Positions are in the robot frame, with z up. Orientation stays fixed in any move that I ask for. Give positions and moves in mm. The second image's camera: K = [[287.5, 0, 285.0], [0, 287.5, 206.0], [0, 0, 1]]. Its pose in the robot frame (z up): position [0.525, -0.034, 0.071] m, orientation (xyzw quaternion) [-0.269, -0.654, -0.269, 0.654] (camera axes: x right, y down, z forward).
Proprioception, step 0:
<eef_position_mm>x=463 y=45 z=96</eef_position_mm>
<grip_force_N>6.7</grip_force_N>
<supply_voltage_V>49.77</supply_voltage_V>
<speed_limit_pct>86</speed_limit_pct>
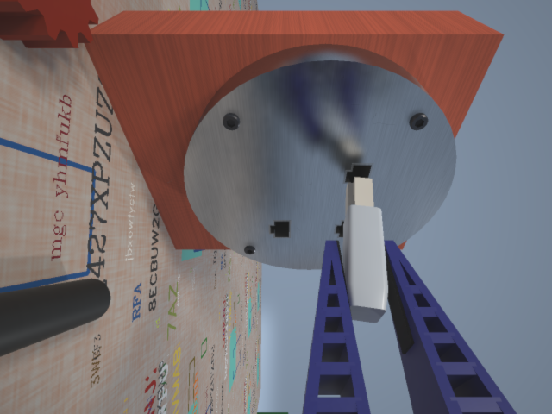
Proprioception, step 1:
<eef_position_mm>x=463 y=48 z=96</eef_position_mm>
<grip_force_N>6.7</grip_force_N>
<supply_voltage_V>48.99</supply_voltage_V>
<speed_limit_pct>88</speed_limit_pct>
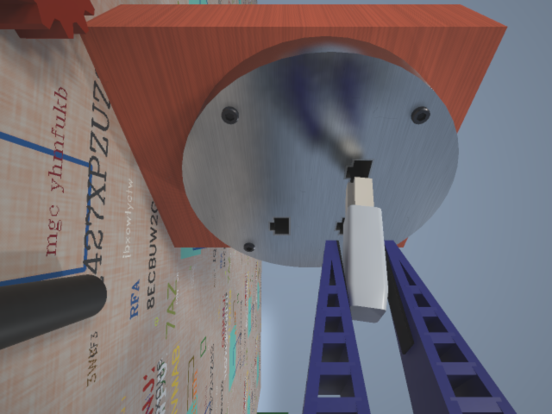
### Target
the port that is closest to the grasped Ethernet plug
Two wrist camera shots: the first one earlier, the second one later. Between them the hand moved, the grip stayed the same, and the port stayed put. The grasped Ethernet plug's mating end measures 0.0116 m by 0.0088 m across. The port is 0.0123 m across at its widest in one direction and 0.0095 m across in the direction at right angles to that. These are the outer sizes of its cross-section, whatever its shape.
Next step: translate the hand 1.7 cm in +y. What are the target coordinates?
x=463 y=65 z=96
